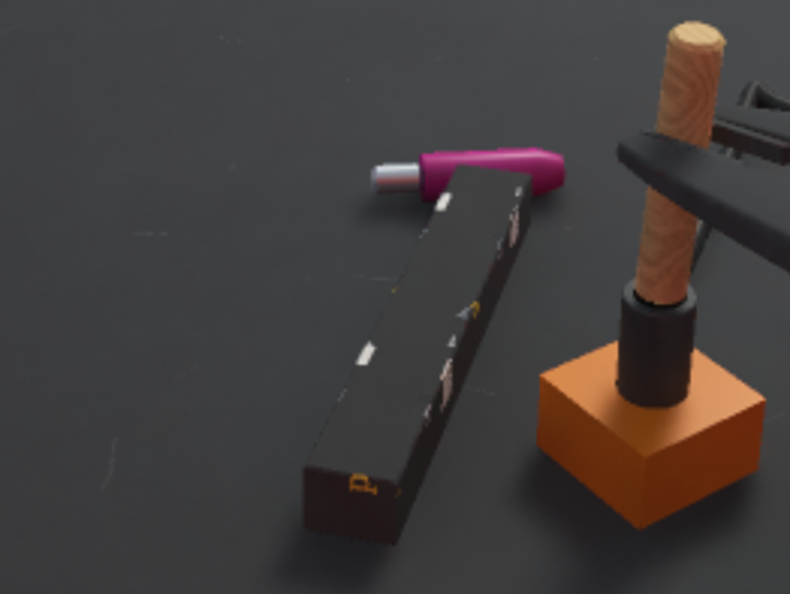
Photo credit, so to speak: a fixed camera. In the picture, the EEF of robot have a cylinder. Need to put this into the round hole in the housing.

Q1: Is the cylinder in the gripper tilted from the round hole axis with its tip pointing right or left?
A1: Left
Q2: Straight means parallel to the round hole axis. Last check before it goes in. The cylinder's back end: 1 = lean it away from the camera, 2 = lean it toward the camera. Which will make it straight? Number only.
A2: 1
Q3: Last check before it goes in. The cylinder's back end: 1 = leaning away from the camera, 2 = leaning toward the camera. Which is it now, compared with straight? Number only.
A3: 2
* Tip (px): (660, 292)
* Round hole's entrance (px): (660, 294)
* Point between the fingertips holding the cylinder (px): (664, 129)
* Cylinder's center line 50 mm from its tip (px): (688, 96)
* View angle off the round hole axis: 56.8°
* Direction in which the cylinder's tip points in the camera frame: [-0.08, 0.89, 0.45]
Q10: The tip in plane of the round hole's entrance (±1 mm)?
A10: Yes
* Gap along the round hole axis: 0.4 mm
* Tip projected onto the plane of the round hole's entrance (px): (660, 294)
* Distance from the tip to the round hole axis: 0.1 mm
